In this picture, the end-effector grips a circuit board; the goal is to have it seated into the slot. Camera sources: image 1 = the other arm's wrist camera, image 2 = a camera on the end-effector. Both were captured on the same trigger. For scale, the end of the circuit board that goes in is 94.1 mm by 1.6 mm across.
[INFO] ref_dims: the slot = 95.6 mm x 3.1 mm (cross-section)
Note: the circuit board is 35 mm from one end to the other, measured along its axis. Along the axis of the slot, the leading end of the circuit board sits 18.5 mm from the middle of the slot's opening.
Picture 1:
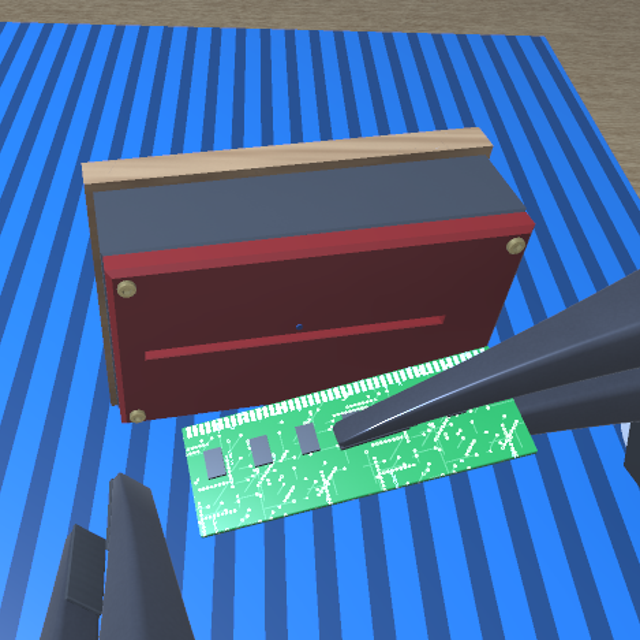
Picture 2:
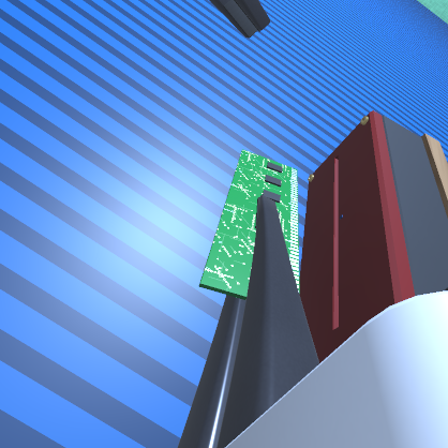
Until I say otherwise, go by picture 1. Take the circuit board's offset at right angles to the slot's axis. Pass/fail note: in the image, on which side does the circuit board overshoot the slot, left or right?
Right

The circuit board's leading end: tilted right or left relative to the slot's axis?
right

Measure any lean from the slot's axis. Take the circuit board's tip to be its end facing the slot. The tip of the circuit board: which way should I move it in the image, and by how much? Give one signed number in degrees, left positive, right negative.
3°

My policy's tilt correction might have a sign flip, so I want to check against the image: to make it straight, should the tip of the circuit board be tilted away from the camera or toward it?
The tip should be tilted away from the camera.

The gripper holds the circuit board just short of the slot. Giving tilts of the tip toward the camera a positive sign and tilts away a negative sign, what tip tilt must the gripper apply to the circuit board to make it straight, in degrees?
-8°

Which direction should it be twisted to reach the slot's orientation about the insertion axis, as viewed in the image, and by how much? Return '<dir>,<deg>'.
clockwise,15

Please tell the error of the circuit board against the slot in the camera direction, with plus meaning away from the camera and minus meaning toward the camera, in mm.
+6.2 mm

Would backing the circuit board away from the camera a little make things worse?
Yes
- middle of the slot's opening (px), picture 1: [297, 337]
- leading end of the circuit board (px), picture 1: [332, 388]
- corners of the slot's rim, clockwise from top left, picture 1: [148, 352], [441, 316], [438, 323], [148, 358]
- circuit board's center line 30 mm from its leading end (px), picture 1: [360, 479]
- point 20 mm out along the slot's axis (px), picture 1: [315, 385]
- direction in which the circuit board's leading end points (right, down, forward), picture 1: [-0.16, -0.79, 0.58]
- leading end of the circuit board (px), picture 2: [297, 222]
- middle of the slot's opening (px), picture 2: [335, 221]
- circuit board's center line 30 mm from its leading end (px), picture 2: [236, 201]
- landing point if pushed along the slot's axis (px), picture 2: [330, 237]
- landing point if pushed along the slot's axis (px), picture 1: [315, 344]
